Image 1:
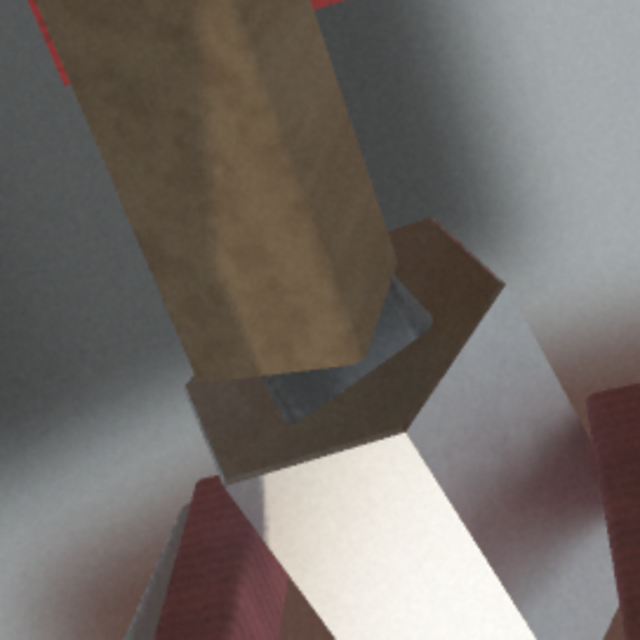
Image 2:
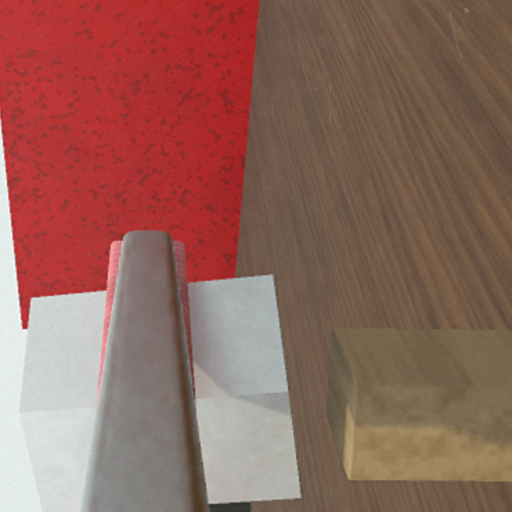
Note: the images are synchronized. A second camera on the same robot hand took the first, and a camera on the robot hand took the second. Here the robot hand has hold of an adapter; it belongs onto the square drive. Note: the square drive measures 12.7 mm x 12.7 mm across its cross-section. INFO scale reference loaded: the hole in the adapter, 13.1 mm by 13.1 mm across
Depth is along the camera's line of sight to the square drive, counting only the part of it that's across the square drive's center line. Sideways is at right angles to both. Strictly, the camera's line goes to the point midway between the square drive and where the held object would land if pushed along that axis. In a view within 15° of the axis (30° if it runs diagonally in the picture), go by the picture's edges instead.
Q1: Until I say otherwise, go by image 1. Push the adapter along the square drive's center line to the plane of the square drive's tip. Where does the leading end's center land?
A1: (315, 277)
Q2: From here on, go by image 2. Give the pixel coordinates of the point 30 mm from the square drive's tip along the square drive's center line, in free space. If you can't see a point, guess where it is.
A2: (90, 398)
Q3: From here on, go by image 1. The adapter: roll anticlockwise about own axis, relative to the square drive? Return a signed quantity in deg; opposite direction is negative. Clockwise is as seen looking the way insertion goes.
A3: -34
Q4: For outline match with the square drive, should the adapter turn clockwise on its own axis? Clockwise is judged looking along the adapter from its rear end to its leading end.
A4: No
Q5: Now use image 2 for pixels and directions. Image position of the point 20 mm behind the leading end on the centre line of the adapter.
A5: (131, 387)
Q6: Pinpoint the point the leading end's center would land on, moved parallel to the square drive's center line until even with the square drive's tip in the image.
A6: (331, 375)
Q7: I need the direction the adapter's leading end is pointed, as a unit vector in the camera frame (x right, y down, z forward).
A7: [0.99, -0.12, -0.12]
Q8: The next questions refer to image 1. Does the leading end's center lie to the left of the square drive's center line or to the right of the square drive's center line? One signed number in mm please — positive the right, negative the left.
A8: +2
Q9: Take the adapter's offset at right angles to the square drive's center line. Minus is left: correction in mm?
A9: -2 mm
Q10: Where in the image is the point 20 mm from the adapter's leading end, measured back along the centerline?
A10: (444, 505)
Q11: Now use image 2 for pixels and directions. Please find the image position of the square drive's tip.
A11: (340, 400)
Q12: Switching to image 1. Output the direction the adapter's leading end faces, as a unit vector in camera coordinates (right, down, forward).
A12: [-0.42, -0.82, -0.40]
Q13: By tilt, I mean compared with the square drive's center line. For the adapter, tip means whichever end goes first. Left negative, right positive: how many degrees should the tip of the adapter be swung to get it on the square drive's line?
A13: 10°
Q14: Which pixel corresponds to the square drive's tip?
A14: (301, 316)
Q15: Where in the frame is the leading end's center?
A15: (336, 335)
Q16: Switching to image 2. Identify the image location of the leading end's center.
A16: (287, 375)
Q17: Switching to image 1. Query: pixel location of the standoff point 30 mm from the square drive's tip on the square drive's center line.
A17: (412, 613)
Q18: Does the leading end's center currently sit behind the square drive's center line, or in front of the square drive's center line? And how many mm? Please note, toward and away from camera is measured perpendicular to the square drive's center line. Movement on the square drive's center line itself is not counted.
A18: Behind, 5 mm
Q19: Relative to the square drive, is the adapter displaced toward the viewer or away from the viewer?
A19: Away from the viewer
